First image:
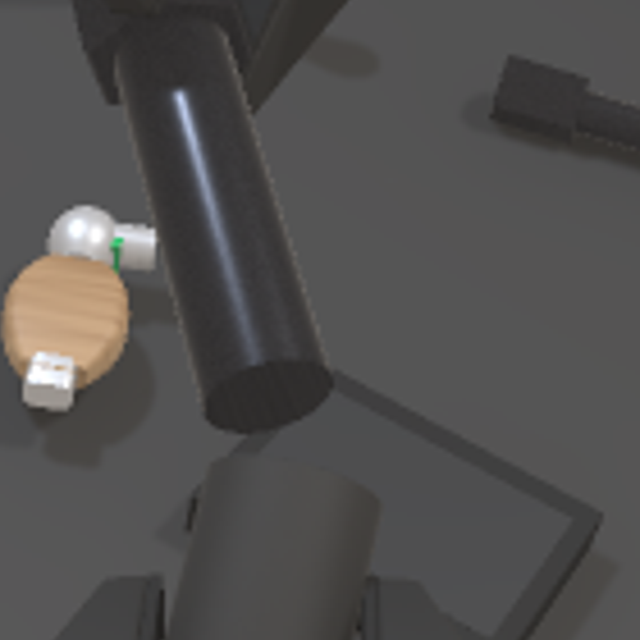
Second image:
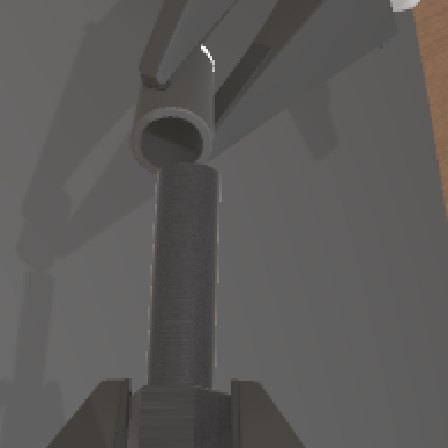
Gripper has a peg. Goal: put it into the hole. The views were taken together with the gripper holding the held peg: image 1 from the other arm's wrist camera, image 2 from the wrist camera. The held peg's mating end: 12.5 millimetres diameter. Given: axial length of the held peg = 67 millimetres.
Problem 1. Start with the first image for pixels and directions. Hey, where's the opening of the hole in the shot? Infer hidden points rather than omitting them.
x=295, y=485
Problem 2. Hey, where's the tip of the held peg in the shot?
x=268, y=397
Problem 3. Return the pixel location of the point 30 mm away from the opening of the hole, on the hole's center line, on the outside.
x=363, y=197
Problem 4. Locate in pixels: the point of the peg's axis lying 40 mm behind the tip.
x=177, y=78
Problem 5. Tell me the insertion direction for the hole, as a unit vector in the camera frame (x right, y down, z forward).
[-0.21, 0.89, -0.41]
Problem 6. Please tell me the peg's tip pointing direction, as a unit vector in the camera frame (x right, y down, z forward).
[0.26, 0.78, -0.57]
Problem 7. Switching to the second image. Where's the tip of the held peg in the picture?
x=188, y=176
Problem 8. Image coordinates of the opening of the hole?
x=171, y=144
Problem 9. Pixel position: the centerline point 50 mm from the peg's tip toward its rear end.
x=178, y=432
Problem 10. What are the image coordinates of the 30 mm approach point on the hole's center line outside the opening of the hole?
x=163, y=237
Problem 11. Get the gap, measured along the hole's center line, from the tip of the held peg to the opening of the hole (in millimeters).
7.0 mm
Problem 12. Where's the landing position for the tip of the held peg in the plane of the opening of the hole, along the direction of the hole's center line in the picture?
x=189, y=157
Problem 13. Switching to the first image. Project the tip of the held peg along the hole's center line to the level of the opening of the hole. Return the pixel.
x=250, y=468
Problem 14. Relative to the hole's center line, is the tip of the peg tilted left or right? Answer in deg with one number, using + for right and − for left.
26
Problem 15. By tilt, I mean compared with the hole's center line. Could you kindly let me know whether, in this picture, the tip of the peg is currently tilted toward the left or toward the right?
The tip is tilted toward the right.
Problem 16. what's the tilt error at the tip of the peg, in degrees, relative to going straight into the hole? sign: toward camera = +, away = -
+15°
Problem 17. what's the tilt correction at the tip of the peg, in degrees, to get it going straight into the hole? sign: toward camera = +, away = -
-15°
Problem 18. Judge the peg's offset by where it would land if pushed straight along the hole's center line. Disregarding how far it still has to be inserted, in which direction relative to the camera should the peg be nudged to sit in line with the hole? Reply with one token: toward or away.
away
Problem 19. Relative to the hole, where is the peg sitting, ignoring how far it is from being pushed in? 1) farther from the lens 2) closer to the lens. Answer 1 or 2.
2
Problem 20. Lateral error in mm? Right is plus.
-4.4 mm
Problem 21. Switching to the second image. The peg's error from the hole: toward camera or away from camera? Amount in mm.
Away from camera, 2.8 mm.
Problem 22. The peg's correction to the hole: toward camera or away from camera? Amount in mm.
Toward camera, 2.8 mm.
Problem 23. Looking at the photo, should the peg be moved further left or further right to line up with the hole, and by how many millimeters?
Further left, 3.9 mm
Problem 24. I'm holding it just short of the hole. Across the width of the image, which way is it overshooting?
To the right.
